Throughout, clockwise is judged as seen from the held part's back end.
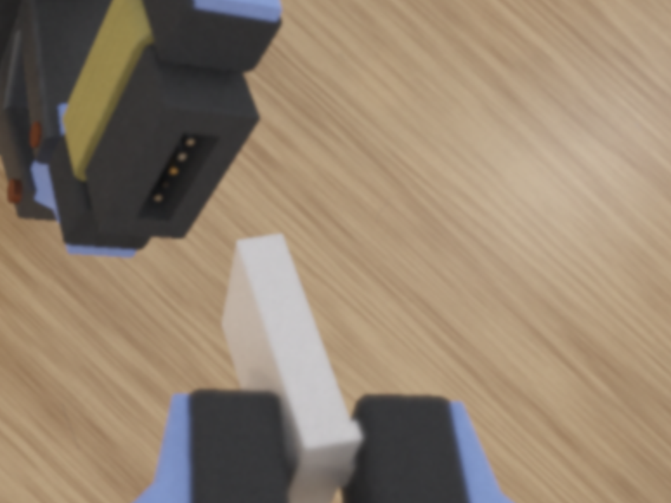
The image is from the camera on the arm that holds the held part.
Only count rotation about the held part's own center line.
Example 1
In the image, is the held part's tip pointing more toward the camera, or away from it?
away
